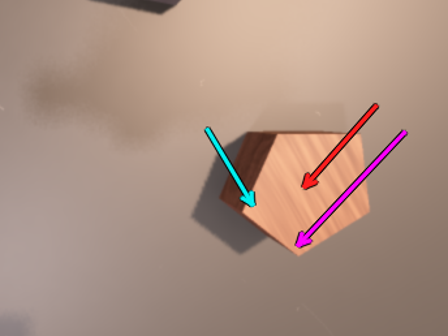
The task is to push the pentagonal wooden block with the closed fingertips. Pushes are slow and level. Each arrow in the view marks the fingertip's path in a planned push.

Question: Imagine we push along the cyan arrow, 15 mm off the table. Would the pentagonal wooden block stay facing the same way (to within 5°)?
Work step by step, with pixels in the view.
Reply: The push goes from (207, 129) to (252, 204).
In the view, it goes mostly down.
The center of mass is at (291, 185). Projected to the push's height, it's at (286, 183).
The push's line passes left of the center of mass.
Pushing down, left of the center of mass, turns it counterclockwise.
Answer: No.
